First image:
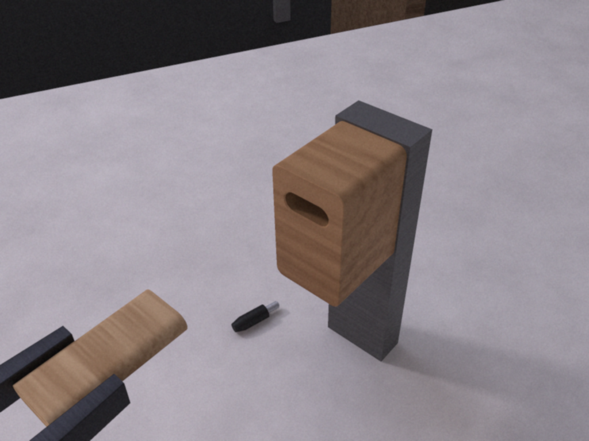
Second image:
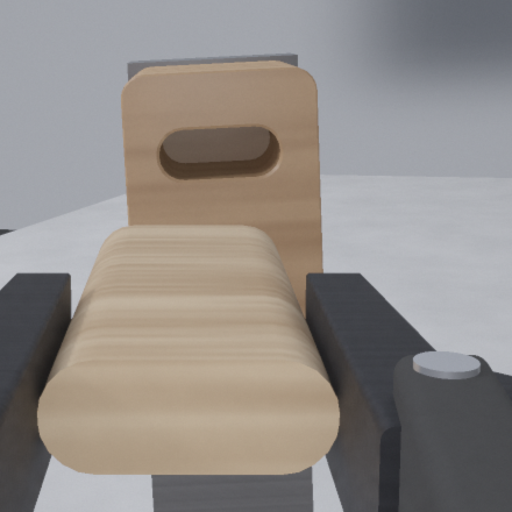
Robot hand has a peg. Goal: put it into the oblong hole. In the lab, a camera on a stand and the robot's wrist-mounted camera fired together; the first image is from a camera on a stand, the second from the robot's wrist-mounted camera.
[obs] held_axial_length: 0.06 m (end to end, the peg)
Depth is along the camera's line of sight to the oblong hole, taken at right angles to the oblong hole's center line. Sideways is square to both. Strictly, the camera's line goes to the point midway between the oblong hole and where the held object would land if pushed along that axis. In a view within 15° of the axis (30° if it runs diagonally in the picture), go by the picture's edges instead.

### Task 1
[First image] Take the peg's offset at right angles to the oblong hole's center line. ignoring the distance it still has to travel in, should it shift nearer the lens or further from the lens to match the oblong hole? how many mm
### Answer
nearer the lens, 8.7 mm
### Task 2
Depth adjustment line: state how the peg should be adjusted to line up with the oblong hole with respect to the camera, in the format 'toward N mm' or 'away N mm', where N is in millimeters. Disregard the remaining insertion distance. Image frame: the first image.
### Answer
toward 8.7 mm
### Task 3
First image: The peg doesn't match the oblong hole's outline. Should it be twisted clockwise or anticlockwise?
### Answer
anticlockwise
